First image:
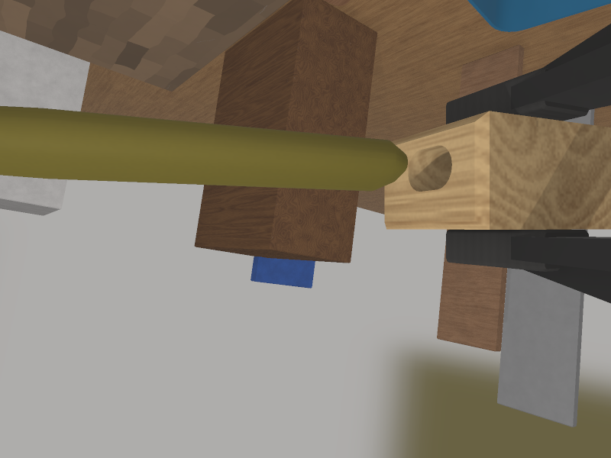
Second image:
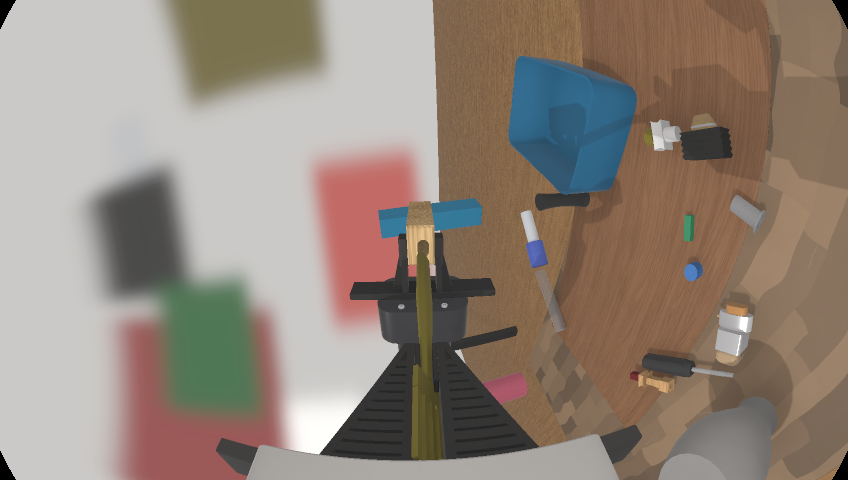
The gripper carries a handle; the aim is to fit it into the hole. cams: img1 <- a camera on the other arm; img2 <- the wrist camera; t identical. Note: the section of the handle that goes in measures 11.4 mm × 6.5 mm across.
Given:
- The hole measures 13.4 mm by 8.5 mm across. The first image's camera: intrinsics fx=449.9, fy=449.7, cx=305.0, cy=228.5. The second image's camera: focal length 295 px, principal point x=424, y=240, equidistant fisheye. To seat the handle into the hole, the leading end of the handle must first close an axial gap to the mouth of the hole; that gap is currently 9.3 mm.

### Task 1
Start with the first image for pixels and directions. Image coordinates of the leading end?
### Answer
x=397, y=167
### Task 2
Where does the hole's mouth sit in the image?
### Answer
x=428, y=169
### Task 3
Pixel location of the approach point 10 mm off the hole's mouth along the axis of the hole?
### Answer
x=385, y=166
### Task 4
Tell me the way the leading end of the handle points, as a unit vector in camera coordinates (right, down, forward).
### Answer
[0.92, 0.00, 0.39]
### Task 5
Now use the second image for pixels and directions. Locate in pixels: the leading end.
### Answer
x=422, y=257
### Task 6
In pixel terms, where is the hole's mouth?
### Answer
x=423, y=248
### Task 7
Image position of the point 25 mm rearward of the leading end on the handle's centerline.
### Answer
x=423, y=273
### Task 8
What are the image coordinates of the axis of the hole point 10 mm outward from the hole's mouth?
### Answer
x=423, y=253
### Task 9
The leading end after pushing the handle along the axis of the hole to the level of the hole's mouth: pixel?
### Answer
x=422, y=251
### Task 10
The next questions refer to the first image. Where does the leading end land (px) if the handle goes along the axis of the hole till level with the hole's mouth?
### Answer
x=437, y=170
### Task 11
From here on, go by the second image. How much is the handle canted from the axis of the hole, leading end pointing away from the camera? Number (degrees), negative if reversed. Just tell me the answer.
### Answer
0
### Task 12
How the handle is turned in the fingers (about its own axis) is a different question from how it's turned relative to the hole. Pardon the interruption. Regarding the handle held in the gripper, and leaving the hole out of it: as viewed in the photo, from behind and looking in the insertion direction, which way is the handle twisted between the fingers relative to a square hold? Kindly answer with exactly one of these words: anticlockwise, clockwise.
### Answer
anticlockwise
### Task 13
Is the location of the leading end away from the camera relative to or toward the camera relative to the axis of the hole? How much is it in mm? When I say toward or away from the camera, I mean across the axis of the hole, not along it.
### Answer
2.7 mm away
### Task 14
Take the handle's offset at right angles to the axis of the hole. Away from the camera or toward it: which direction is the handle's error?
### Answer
Away from the camera.
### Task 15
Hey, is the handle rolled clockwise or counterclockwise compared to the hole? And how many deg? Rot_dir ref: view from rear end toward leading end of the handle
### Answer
25° counterclockwise
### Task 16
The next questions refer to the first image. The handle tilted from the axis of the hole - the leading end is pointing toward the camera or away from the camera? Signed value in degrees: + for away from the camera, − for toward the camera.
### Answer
0
